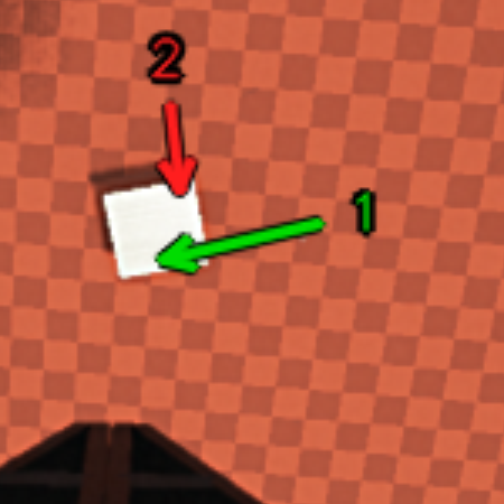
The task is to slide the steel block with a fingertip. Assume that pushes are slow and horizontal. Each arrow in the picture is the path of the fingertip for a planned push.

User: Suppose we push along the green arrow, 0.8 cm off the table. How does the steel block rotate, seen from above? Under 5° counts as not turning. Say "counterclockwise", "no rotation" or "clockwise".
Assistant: clockwise
